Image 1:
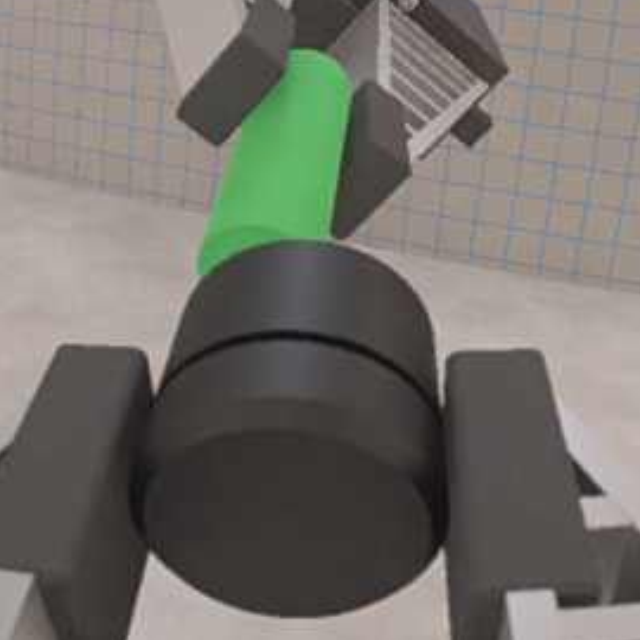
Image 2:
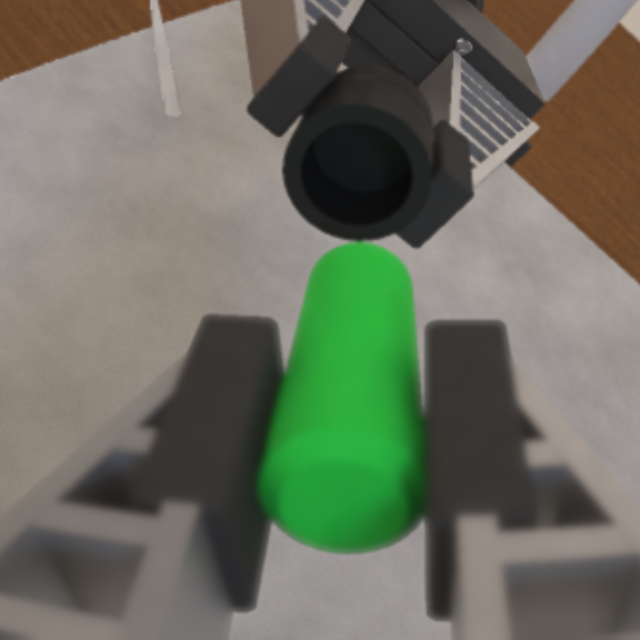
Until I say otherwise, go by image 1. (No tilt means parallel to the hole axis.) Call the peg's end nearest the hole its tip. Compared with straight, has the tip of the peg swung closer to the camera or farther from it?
farther
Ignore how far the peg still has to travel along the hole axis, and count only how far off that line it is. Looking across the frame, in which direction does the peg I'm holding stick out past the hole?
To the left.
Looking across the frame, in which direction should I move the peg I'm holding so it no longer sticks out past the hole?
To the right.
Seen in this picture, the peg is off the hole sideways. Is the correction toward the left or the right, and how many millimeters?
Toward the right, 6 mm
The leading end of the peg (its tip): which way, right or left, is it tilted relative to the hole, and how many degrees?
Left, 2°
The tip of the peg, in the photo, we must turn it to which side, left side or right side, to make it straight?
right
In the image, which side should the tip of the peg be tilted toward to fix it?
Right
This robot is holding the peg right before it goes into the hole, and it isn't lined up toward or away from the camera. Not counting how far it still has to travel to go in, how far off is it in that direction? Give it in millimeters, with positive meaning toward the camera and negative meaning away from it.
-6 mm
